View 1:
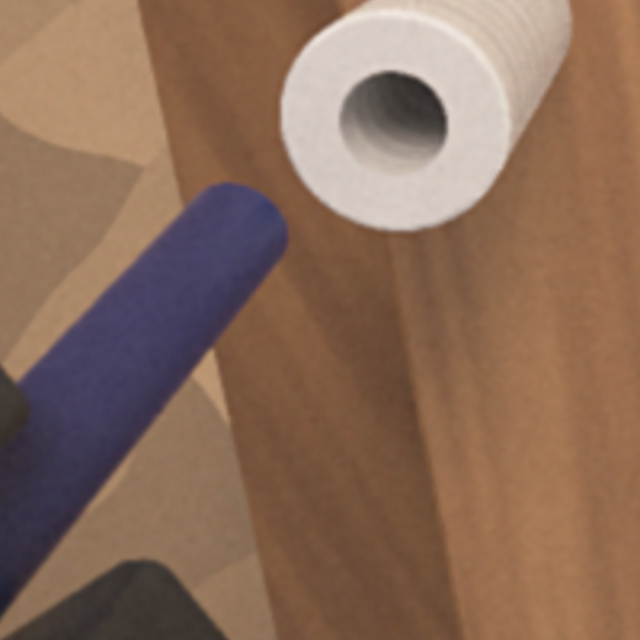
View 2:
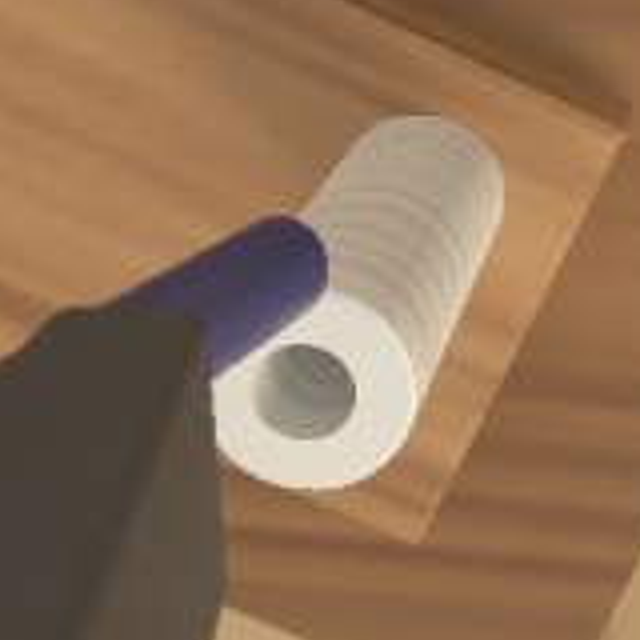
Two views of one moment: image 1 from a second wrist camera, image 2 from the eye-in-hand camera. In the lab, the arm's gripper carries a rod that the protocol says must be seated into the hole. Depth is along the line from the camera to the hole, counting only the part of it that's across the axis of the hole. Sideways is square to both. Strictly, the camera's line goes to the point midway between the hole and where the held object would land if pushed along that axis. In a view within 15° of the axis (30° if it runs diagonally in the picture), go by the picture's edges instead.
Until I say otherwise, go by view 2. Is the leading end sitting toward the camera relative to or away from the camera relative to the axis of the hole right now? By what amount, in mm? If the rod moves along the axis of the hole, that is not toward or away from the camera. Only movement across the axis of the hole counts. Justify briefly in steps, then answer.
View 2: leading end at (284, 264), hole at (303, 392)
View 1: leading end at (244, 221), hole at (393, 123)
Let g be the gap along the axis, d the offset away from view 2's camera, and s the offset to the right in view 2
s ≈ -5.6 mm
In view 2 it looks -5.7 mm out along the axis: 0.62 g + 0.79 d + 0.04 s = -5.7
In view 1 it looks 10.5 mm out along the axis: 0.4 g - 0.63 d - 0.66 s = 10.5
Solving: g = 2.7 mm, d = -9.1 mm
Final answer: 9.1 mm toward
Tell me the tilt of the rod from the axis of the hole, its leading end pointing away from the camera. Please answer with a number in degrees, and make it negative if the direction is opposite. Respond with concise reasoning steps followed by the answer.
Leading end at (284, 264)
10 mm back along its center line: (196, 320)
If it were straight, that would be at (216, 356)
The difference has a component of 18.0 px toward the camera
At about 16.38 px/mm, that's 18.0 / 16.38 = 1.1 mm
Its rear end leans asin(1.1 / 10) = 6° that way, so its leading end points away from the camera
Final answer: 6
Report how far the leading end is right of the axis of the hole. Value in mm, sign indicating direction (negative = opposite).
-5.6
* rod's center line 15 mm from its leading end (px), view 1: (103, 384)
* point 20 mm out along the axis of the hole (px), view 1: (277, 248)
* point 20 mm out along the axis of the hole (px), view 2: (160, 632)
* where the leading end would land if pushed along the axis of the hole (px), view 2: (299, 244)
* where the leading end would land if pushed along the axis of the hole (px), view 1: (260, 205)
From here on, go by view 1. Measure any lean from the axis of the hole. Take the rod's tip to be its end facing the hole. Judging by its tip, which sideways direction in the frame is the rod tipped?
Right
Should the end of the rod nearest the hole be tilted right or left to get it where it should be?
left
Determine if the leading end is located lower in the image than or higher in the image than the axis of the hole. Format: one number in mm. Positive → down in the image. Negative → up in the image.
5.6
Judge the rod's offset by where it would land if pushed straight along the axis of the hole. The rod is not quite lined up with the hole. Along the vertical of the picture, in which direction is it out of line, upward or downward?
Downward
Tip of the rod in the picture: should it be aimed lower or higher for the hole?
lower
